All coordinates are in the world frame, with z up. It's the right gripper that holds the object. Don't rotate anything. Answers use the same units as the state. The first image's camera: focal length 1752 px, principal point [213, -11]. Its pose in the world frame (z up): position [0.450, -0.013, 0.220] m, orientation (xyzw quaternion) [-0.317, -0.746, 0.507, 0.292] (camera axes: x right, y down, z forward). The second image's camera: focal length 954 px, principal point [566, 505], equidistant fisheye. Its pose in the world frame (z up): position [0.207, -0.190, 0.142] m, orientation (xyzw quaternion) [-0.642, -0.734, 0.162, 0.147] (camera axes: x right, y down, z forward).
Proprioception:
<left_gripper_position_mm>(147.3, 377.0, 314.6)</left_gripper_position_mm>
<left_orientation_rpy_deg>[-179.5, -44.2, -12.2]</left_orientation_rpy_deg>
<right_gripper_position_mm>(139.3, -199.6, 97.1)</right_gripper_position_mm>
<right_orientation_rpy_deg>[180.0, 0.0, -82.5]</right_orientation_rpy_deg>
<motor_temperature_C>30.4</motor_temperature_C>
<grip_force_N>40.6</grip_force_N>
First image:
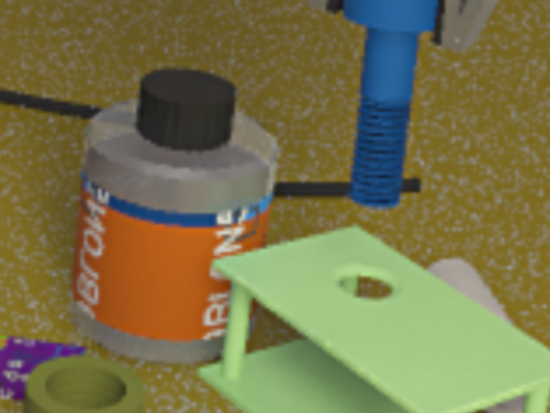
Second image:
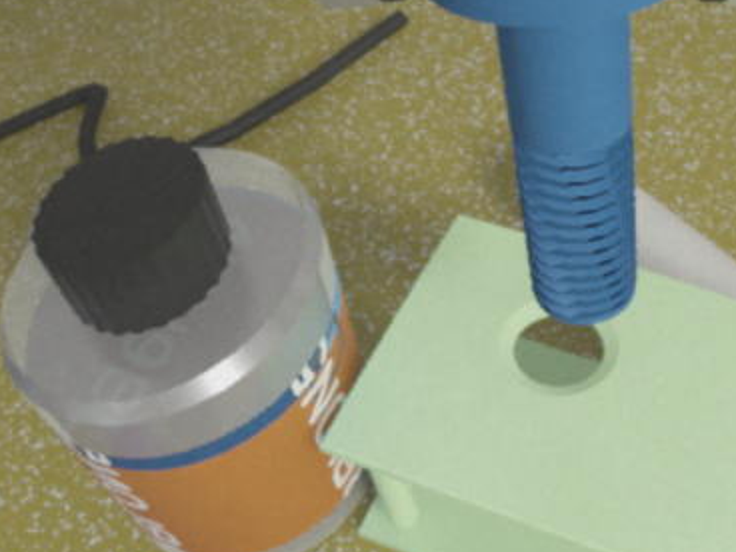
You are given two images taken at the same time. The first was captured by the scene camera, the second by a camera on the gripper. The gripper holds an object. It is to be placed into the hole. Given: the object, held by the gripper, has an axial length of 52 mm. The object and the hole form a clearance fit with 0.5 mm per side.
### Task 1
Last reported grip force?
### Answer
40.6 N

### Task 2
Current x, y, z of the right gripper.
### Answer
(139.3, -199.6, 97.1)
